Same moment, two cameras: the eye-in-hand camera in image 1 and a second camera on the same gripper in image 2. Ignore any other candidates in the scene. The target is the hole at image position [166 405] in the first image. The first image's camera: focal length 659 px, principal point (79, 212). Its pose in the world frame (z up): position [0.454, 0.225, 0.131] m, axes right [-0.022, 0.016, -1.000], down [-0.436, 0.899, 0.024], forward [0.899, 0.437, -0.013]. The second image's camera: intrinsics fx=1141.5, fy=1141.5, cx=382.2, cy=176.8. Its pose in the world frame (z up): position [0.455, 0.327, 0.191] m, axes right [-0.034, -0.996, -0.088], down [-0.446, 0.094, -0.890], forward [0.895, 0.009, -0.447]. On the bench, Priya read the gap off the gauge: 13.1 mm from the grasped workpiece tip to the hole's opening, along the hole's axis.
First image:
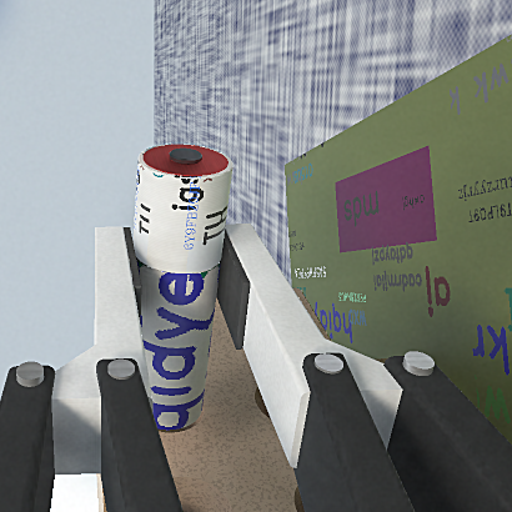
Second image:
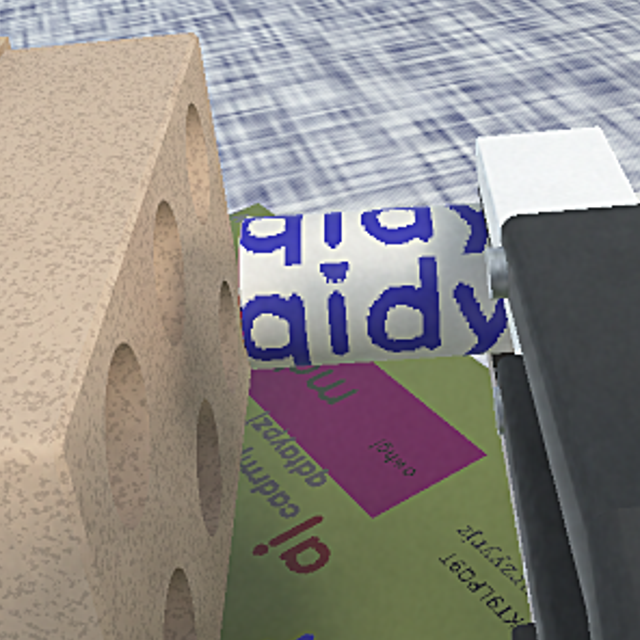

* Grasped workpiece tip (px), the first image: (162, 402)
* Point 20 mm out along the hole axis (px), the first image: (169, 350)
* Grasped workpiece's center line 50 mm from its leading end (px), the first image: (178, 238)
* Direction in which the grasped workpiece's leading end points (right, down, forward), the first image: [-0.02, 0.90, 0.44]
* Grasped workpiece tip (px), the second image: (247, 293)
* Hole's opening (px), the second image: (170, 272)
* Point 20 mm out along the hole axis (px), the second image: (302, 260)
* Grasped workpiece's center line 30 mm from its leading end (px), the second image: (462, 279)
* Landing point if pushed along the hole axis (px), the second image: (153, 302)
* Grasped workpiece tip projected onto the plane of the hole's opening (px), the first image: (161, 439)

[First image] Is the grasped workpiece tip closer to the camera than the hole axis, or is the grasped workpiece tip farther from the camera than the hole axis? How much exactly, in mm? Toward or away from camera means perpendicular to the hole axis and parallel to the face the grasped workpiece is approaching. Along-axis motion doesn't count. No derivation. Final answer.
Closer, 13.7 mm

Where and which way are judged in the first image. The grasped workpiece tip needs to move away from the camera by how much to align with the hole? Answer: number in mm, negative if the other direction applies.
13.7

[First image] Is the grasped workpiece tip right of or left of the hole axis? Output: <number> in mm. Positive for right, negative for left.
-1.0

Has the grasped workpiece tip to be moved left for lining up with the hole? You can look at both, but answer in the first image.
No

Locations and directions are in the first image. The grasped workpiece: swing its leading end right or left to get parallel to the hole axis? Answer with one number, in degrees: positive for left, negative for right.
-2

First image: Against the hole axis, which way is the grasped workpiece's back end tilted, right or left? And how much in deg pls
Right, 2°

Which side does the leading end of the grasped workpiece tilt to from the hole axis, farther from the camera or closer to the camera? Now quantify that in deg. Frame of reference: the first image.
0°
